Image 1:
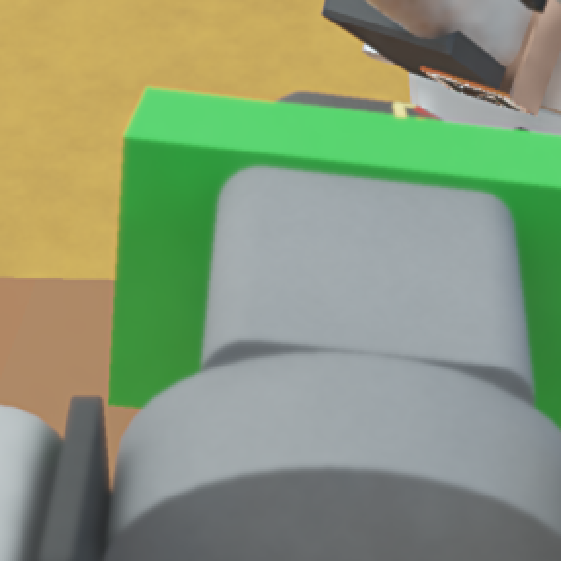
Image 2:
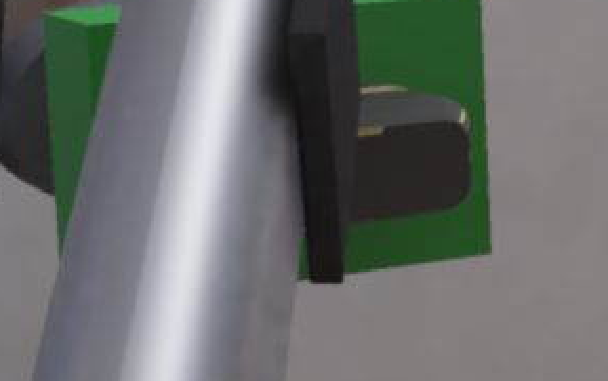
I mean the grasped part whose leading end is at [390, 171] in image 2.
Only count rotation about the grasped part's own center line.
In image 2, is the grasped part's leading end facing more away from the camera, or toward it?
Toward
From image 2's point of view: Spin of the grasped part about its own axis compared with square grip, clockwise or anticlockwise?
Anticlockwise
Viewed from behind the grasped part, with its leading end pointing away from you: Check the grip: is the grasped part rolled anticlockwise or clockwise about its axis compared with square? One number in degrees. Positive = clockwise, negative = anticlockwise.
7
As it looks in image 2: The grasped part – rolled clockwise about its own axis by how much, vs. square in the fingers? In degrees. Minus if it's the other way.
-7
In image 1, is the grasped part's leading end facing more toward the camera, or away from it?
Away
